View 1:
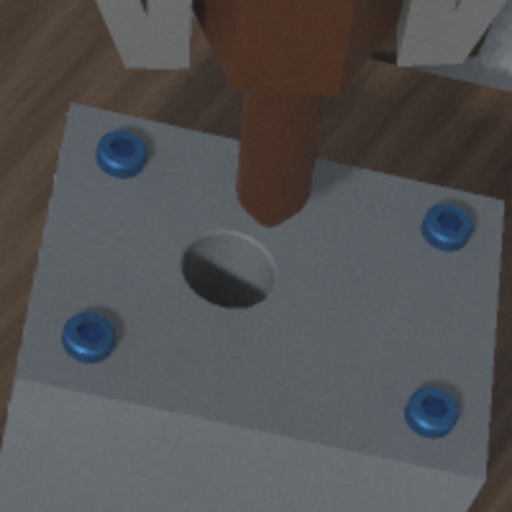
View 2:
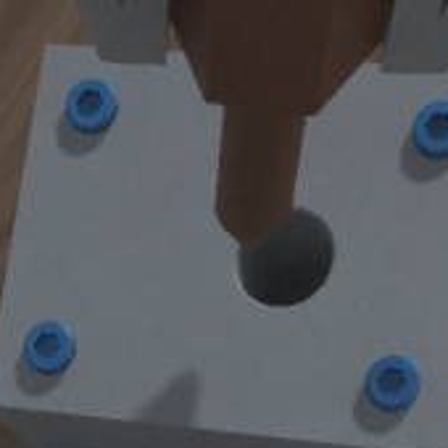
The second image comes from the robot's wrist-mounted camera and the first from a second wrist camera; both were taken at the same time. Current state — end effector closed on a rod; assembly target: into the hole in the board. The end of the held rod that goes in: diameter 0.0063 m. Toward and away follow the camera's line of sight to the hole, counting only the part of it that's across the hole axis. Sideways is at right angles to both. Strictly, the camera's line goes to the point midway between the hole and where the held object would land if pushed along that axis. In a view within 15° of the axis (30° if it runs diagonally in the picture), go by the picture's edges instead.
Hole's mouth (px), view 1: (229, 268)
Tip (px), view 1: (270, 212)
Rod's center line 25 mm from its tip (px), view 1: (293, 24)
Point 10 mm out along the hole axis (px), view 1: (257, 187)
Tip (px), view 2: (250, 231)
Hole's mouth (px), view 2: (283, 257)
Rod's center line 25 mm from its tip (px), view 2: (273, 40)
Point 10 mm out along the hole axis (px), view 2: (268, 218)
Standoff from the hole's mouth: 7.3 mm
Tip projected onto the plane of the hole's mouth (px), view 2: (262, 259)
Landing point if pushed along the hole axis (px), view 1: (249, 270)
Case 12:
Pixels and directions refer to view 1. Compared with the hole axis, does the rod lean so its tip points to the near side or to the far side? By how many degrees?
Far side, 15.1°
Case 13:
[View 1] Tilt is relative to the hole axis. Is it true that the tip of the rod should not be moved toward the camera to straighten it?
No
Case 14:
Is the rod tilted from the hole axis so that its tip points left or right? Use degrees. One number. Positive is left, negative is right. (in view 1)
-7.3
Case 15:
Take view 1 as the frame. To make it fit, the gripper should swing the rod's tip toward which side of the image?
Left
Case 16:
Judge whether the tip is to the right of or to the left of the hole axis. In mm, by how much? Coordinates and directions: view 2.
Left, 1.7 mm
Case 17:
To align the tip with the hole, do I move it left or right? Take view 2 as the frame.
Right
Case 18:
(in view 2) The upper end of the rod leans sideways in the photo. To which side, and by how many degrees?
Right, 15.4°
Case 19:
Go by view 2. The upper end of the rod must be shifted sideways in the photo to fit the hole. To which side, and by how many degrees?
Left, 15.4°
